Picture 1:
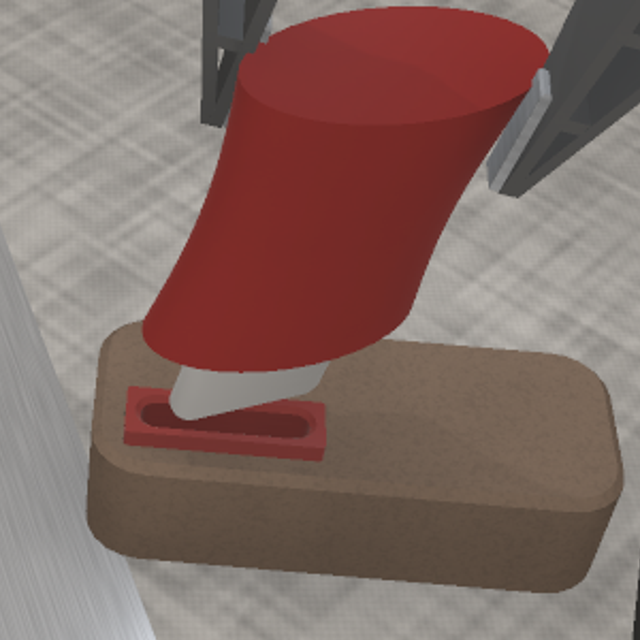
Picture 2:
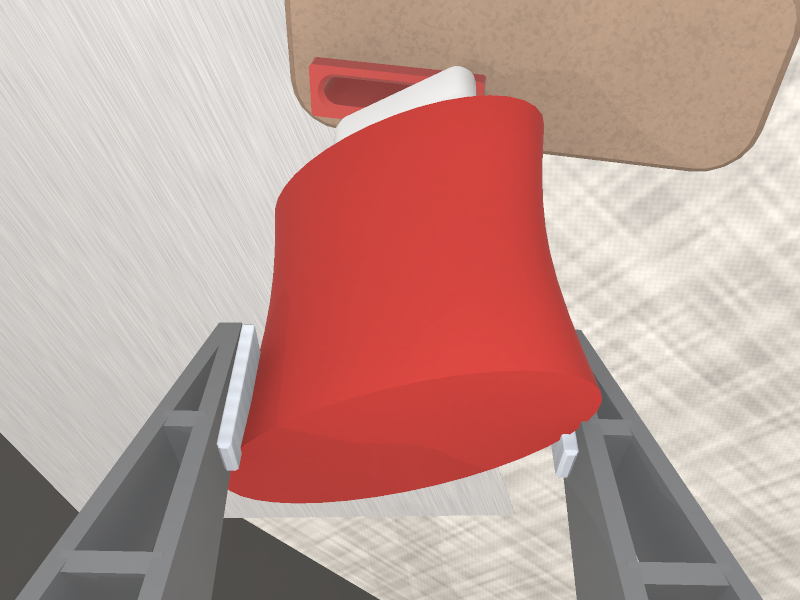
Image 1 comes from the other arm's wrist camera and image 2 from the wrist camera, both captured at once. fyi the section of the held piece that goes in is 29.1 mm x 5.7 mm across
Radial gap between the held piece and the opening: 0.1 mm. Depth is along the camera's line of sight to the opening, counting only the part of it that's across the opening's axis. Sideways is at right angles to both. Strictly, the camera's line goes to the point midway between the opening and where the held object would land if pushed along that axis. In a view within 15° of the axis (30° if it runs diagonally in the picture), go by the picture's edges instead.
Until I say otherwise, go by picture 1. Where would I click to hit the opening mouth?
(225, 416)
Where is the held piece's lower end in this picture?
(243, 394)
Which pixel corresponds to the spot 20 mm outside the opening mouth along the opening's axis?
(238, 330)
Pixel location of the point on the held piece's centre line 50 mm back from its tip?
(340, 188)
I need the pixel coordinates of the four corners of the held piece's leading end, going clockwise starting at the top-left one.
(167, 397), (302, 367), (316, 391), (180, 422)
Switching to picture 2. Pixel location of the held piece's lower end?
(403, 103)
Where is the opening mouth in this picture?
(394, 99)
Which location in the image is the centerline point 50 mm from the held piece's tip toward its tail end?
(398, 297)
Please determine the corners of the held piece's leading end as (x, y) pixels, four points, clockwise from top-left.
(335, 121), (462, 61), (474, 85), (349, 142)
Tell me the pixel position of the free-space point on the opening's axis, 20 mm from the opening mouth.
(372, 150)
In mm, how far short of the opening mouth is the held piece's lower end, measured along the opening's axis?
4.2 mm
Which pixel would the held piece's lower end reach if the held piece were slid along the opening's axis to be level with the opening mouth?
(407, 94)
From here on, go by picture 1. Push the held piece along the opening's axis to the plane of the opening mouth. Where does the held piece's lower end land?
(240, 411)
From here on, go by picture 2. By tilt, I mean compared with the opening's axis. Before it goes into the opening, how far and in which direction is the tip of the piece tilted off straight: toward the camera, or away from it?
2° toward the camera
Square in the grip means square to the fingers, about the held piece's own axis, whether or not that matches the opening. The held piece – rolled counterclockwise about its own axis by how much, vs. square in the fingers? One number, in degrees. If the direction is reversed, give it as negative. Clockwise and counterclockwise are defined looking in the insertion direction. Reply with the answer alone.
+29
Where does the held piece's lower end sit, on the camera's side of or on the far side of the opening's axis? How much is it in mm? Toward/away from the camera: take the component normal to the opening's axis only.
camera's side, 2.3 mm
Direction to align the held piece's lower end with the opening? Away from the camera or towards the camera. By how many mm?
away, 2.3 mm
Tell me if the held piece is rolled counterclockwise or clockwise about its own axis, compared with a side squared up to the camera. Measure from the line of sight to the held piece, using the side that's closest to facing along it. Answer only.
counterclockwise
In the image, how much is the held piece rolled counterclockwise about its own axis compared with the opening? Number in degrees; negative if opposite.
+29
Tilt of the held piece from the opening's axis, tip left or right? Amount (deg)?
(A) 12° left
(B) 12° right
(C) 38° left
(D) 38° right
A
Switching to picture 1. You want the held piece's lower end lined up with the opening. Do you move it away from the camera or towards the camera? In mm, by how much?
towards, 1.7 mm
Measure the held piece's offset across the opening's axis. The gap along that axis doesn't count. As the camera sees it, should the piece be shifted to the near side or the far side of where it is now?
the near side
